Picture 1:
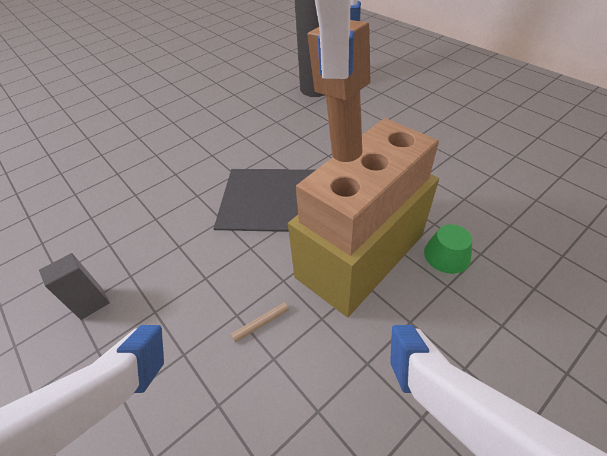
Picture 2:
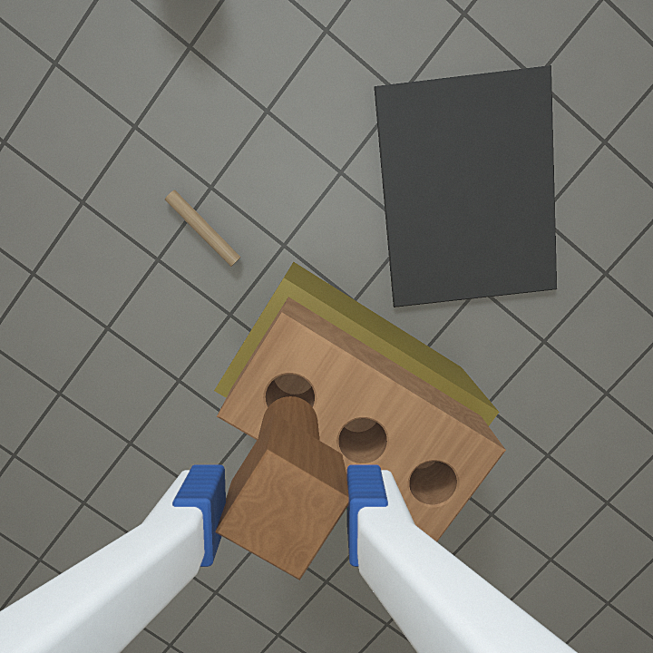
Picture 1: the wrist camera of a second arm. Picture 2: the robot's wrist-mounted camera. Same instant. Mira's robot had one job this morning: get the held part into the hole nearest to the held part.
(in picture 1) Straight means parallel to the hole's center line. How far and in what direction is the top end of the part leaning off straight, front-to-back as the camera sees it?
3° away from the camera
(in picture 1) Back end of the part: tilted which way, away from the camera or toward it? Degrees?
Away from the camera, 3°
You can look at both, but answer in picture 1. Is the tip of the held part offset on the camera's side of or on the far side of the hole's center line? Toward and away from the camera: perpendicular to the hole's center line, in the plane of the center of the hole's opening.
far side
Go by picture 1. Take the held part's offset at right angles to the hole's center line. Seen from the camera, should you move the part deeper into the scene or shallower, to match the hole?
Shallower
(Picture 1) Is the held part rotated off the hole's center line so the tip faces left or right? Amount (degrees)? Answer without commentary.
6 degrees right
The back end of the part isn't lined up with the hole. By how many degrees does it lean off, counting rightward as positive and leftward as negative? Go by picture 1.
-6°
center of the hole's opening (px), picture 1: [345, 185]
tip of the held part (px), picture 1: [347, 154]
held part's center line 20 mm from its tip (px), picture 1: [345, 122]
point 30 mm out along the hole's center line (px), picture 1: [347, 145]
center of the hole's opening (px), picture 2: [290, 398]
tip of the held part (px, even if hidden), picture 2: [290, 422]
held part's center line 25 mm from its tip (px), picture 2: [288, 447]
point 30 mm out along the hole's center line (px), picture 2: [283, 431]
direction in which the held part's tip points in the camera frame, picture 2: [-0.04, -0.11, 0.99]
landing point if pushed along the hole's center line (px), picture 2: [294, 398]
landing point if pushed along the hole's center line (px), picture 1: [345, 184]
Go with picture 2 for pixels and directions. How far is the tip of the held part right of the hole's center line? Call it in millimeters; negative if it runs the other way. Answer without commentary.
1.5
